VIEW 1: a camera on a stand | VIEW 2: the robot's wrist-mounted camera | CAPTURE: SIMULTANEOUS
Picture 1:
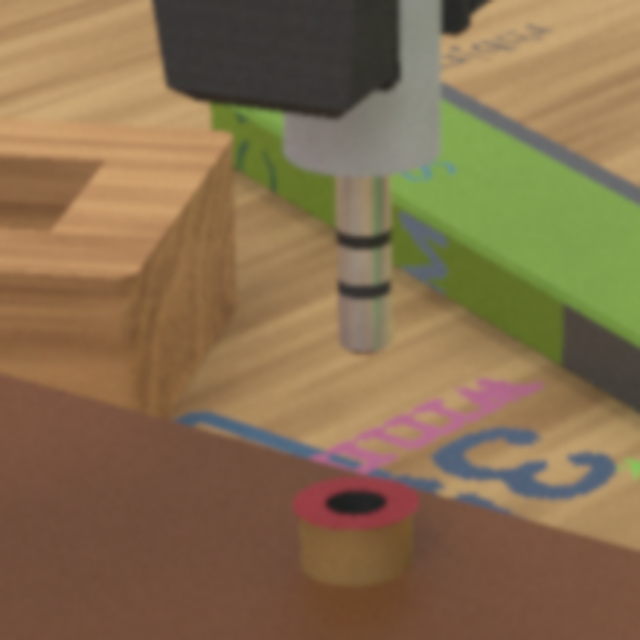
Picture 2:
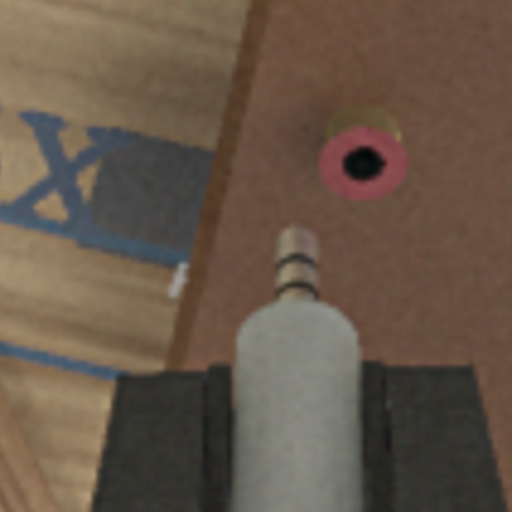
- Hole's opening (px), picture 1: [356, 503]
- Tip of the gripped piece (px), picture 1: [365, 348]
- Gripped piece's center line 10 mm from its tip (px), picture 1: [363, 207]
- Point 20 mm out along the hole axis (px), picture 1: [351, 218]
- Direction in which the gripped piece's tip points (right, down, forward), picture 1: [-0.06, 0.94, 0.34]
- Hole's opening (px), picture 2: [363, 164]
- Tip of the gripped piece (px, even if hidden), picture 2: [296, 239]
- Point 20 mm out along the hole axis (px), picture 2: [373, 309]
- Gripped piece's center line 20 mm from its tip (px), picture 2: [297, 398]
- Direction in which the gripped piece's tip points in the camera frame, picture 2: [0.07, -0.60, 0.80]
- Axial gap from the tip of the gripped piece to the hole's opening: 0.82 cm
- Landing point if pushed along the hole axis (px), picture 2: [295, 182]
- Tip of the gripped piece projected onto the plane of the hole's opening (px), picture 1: [367, 461]
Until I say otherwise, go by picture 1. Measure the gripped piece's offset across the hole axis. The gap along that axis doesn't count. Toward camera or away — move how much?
6.5 mm toward the camera.
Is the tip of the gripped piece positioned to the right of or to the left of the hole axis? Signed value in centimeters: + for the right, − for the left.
0.08
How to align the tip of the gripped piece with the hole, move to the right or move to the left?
Left
